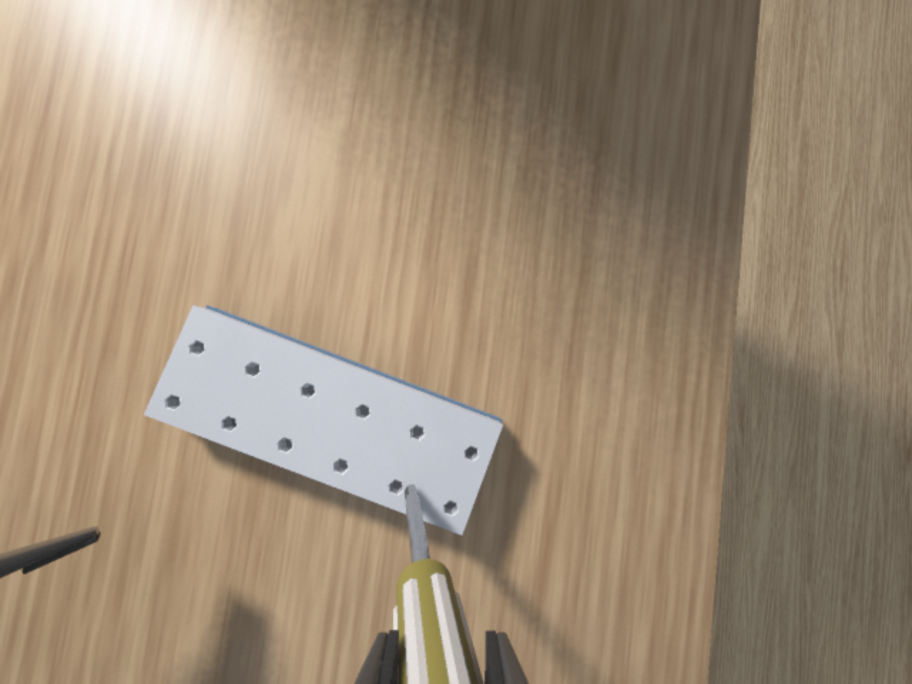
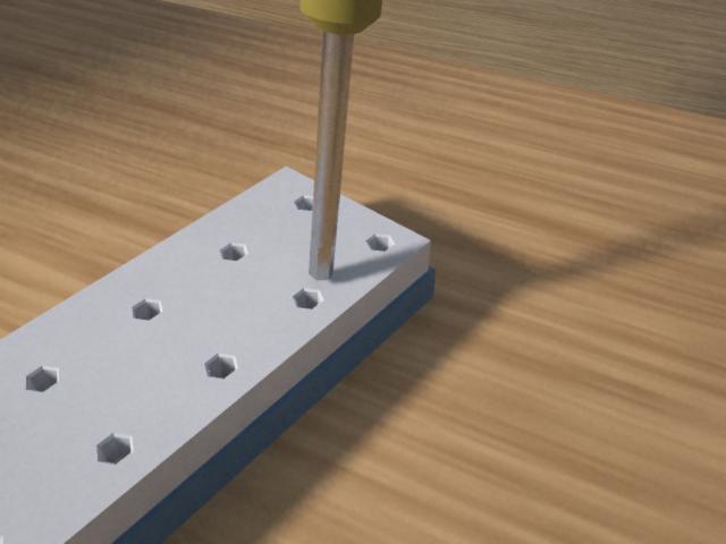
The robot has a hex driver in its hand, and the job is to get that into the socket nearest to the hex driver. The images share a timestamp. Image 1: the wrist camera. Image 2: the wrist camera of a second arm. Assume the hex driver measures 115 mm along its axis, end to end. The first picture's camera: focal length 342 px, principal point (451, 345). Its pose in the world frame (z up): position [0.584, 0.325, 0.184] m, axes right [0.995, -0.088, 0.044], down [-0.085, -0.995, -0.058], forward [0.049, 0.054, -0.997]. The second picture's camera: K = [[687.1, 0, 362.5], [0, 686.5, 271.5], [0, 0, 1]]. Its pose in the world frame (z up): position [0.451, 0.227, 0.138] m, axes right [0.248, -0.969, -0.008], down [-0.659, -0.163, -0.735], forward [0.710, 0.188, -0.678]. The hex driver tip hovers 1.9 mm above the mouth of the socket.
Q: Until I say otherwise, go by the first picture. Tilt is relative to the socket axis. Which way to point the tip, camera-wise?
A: Away from the camera.

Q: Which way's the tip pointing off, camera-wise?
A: Toward the camera.

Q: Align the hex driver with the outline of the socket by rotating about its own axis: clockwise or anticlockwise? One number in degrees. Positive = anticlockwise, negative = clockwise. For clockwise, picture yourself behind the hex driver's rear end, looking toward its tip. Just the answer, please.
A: -20

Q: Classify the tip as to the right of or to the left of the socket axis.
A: Right

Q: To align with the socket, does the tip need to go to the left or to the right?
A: Left

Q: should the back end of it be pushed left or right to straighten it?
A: left

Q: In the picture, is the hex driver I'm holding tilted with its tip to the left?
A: Yes
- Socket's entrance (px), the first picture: (396, 487)
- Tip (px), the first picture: (410, 490)
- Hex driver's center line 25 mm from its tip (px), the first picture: (414, 517)
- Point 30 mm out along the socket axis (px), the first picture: (386, 516)
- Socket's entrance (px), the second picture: (308, 298)
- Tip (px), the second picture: (320, 274)
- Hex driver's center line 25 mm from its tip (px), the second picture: (327, 185)
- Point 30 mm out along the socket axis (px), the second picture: (299, 197)
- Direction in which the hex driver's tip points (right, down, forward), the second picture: [-0.10, 0.80, 0.59]
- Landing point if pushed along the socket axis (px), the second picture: (321, 280)
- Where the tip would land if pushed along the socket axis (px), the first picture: (411, 488)
